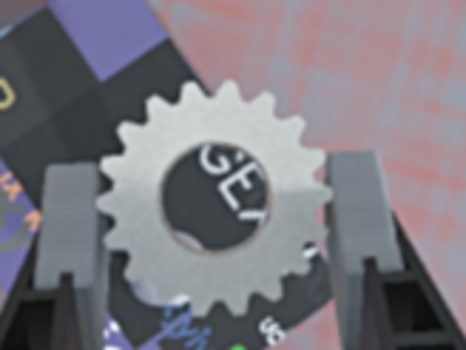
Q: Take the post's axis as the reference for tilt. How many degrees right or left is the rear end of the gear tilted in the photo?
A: 5° left.

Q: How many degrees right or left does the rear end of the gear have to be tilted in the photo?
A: 5° right.

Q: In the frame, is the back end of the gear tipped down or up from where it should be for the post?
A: down

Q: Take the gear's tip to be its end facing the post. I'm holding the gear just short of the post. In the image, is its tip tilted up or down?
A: Up

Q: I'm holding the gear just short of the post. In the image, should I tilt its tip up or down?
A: Down

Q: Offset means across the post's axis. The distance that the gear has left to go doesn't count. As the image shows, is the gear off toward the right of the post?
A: Yes

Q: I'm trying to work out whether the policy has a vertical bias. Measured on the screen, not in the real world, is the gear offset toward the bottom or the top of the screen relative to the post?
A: Top
